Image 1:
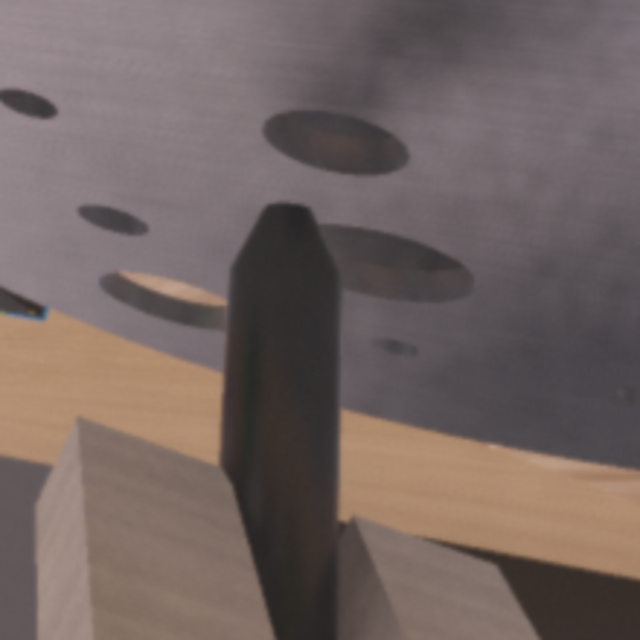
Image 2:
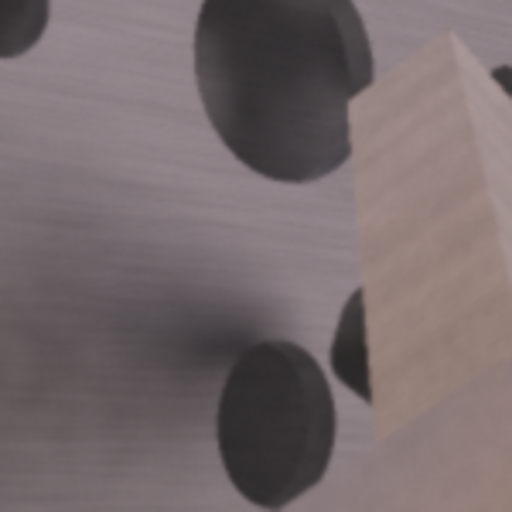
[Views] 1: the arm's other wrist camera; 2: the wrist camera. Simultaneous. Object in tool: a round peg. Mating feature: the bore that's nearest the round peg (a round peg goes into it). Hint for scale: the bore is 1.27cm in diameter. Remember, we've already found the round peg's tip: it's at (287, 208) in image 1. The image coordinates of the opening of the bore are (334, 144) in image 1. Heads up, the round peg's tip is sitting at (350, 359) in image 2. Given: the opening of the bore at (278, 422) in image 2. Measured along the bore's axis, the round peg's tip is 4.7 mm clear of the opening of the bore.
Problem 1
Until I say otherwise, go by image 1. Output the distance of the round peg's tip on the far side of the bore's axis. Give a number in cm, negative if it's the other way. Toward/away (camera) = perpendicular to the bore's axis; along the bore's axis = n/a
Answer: 0.57

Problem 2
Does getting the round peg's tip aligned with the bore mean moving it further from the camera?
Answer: no

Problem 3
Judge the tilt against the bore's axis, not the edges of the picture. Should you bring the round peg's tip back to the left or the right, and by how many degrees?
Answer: The right, 10°

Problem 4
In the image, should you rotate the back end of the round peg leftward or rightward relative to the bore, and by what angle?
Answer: Leftward, 10°

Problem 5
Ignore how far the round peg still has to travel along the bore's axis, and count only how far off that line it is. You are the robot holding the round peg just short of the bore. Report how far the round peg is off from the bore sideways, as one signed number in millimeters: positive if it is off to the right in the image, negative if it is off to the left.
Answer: -2.7 mm

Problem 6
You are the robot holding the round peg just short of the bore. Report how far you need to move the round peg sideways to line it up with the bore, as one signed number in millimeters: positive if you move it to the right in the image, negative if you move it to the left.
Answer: +2.7 mm

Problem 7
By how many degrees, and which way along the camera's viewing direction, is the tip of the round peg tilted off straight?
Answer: 7° toward the camera

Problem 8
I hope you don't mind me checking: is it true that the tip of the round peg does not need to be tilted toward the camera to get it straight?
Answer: Yes
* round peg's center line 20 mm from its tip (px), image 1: (279, 439)
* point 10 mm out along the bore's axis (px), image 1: (311, 250)
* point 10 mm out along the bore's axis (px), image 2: (355, 425)
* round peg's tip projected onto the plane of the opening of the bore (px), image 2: (315, 359)
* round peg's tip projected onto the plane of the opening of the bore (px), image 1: (298, 161)

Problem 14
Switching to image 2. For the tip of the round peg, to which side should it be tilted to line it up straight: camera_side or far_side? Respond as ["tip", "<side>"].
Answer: ["tip", "camera_side"]

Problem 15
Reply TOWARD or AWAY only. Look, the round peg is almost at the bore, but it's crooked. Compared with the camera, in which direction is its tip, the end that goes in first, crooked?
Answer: AWAY
